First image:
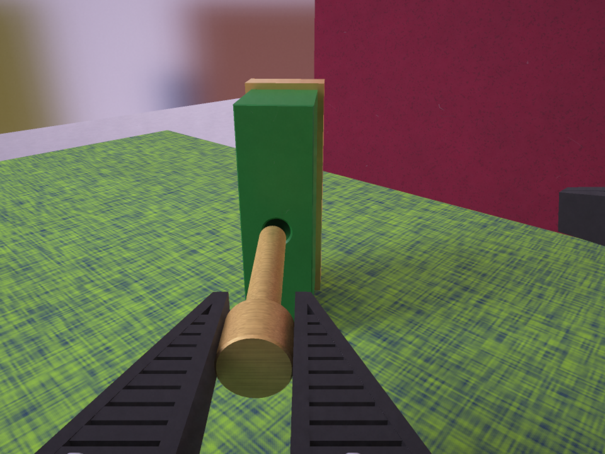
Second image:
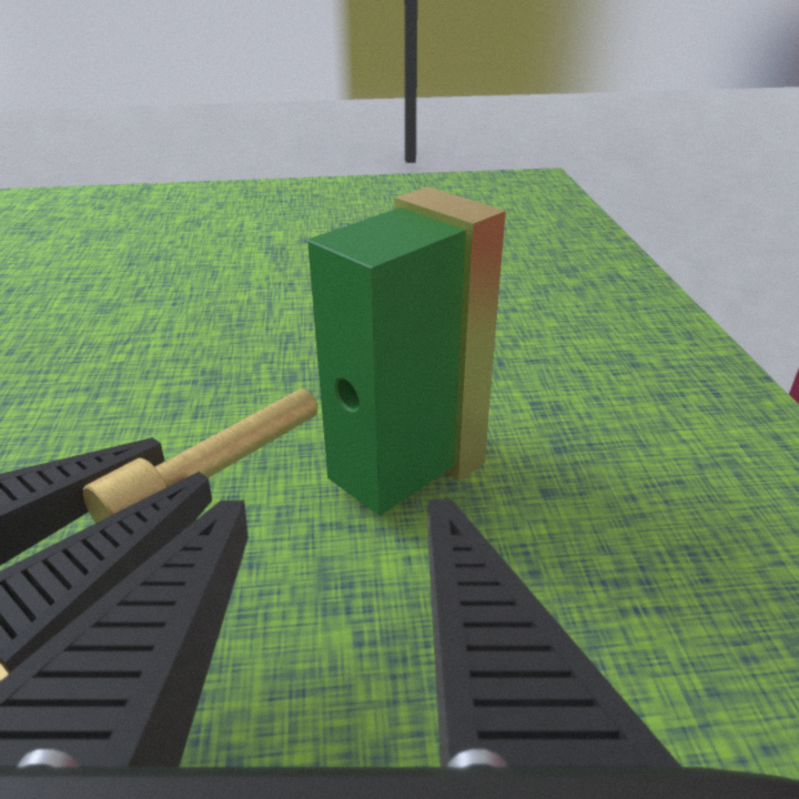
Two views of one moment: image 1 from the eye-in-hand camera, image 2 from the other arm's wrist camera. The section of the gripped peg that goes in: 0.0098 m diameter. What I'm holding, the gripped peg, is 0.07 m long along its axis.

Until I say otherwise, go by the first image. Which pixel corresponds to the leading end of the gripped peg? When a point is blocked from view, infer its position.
[272, 237]
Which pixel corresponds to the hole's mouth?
[276, 231]
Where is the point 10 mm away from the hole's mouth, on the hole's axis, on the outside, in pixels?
[273, 243]
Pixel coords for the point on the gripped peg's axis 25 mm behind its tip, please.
[268, 270]
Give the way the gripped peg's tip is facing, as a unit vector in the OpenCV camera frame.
[0.00, -0.40, 0.92]
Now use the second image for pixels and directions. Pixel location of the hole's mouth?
[346, 395]
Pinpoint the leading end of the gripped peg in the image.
[309, 401]
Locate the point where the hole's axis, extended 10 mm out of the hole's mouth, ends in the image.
[323, 407]
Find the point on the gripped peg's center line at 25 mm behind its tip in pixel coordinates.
[245, 437]
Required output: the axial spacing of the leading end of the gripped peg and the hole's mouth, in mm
15.5
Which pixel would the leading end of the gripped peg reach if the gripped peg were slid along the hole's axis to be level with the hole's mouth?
[346, 382]
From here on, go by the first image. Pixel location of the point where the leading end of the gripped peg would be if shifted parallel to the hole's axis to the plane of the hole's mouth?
[277, 220]
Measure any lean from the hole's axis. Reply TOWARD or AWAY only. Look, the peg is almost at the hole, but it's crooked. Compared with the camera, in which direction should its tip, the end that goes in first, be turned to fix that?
TOWARD
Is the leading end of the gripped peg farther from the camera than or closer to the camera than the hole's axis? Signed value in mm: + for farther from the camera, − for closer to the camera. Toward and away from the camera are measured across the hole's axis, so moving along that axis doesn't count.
-5.1
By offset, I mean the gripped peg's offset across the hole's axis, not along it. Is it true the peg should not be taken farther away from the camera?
No
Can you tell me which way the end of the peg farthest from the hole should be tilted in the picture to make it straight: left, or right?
Left
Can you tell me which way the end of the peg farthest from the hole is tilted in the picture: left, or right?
Right
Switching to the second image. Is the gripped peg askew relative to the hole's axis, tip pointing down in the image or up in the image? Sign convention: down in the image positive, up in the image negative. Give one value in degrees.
-2
